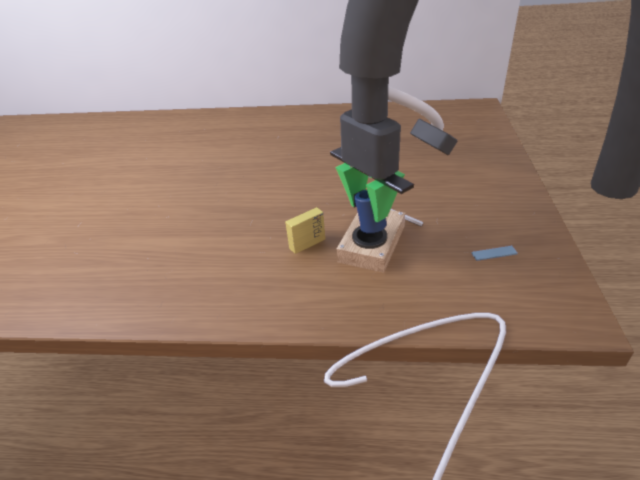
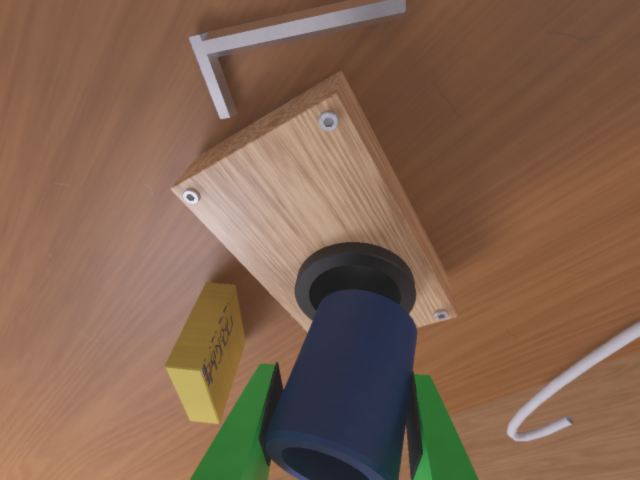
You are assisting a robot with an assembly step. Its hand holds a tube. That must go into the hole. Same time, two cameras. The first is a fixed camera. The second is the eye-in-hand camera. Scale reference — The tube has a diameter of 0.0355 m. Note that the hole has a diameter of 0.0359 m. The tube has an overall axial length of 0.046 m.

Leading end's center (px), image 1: [373, 225]
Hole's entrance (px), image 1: [369, 234]
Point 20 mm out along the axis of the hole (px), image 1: [369, 222]
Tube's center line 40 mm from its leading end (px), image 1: [369, 198]
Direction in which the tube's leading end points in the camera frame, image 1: [0.20, 0.85, 0.48]
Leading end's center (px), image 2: [365, 325]
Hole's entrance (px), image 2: [354, 298]
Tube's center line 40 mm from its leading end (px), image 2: [332, 446]
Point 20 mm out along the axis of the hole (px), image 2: [352, 342]
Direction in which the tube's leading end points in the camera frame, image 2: [0.30, -0.60, 0.74]
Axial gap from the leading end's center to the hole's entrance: 15 mm
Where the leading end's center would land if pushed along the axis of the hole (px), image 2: [365, 293]
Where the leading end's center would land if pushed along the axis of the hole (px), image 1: [373, 234]
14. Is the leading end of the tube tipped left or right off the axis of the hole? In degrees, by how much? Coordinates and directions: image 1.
Right, 9°
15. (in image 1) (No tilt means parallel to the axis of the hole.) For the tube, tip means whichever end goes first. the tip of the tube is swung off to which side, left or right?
right
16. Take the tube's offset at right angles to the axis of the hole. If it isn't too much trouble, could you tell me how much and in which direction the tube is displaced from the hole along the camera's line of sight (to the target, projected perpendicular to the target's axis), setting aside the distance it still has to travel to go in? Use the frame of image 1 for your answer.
1 mm toward the camera
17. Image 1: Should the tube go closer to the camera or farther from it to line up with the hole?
Farther
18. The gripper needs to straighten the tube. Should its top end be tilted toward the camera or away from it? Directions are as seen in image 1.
toward
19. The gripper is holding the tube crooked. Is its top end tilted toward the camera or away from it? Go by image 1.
away
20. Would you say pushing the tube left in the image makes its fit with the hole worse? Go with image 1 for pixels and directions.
No
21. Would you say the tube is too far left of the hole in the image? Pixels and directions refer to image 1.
No
